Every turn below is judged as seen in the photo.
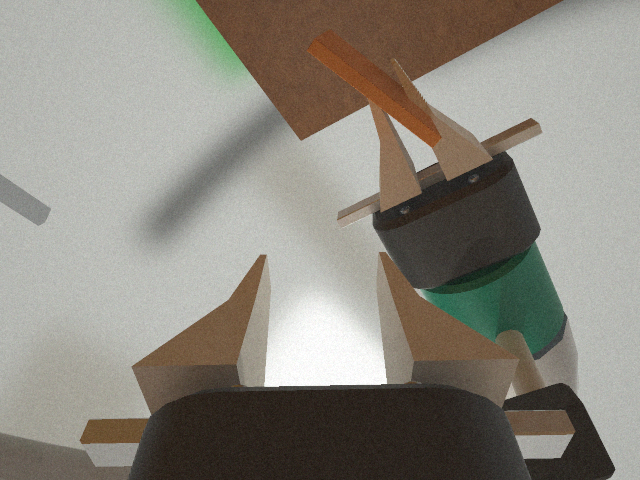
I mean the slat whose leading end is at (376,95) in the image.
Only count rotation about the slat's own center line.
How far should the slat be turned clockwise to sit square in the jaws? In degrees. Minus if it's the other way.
+24
